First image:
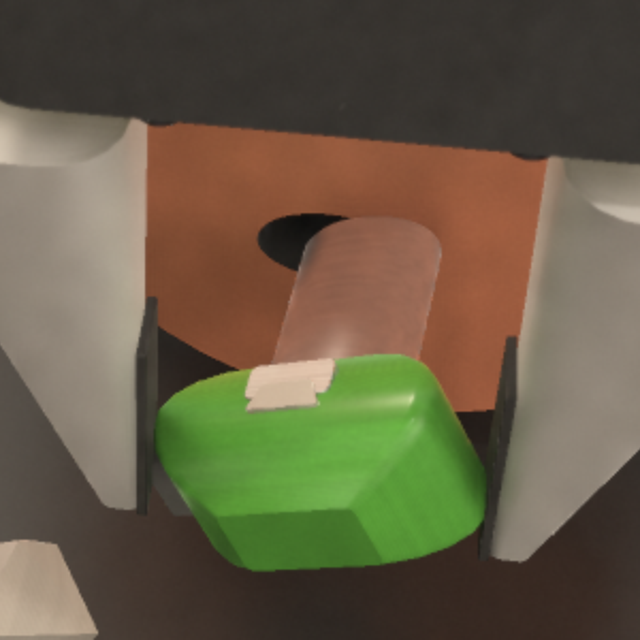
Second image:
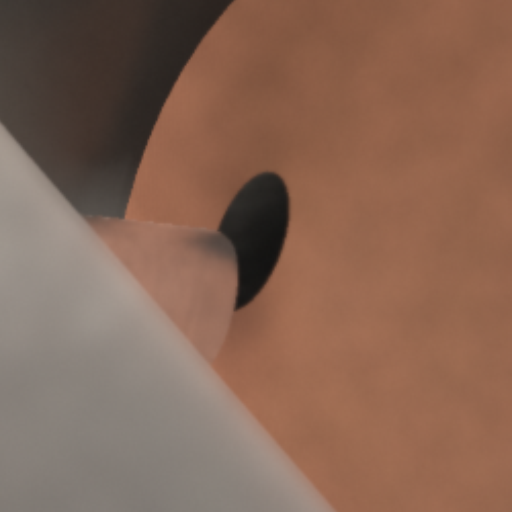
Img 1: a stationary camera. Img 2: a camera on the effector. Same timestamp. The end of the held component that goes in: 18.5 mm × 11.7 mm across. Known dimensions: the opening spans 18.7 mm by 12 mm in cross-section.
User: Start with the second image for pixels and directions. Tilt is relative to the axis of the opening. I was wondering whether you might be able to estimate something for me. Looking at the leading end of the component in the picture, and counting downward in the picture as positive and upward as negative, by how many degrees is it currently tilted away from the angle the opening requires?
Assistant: +4°
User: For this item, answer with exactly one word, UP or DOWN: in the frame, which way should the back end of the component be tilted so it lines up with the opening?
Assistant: DOWN
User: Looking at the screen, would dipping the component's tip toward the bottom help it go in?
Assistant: No
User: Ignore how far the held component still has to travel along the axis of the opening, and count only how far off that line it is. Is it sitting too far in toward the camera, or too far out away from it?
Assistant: Too far out away from it
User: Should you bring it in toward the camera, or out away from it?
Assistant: In toward the camera
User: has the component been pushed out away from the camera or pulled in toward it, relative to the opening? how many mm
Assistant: pushed out away from the camera, 1.2 mm
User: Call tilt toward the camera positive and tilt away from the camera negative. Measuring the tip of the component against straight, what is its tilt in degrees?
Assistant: -3°
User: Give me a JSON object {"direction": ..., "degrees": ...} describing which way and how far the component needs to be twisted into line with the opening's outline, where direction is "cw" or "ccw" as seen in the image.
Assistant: {"direction": "cw", "degrees": 25}
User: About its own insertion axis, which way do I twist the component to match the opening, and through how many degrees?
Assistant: Clockwise, through 25 degrees.
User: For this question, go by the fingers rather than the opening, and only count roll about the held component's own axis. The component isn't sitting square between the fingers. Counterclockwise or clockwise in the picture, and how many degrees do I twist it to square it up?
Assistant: Clockwise, 25°
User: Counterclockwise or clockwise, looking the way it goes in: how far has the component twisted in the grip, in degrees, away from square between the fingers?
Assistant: counterclockwise, 25 degrees
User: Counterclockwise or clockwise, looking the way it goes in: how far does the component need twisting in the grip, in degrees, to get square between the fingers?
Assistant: clockwise, 25 degrees
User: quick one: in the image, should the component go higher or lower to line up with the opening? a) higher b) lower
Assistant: a
